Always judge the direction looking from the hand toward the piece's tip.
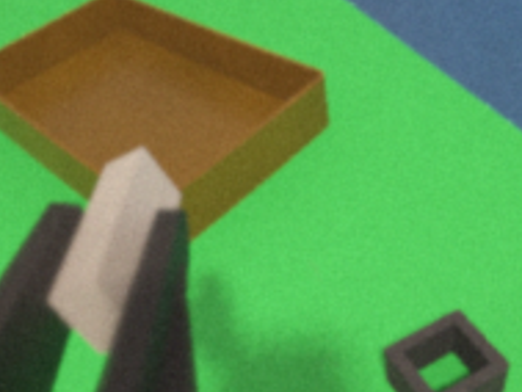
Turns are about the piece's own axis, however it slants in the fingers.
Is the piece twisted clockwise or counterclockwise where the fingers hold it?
counterclockwise

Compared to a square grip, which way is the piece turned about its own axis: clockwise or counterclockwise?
counterclockwise
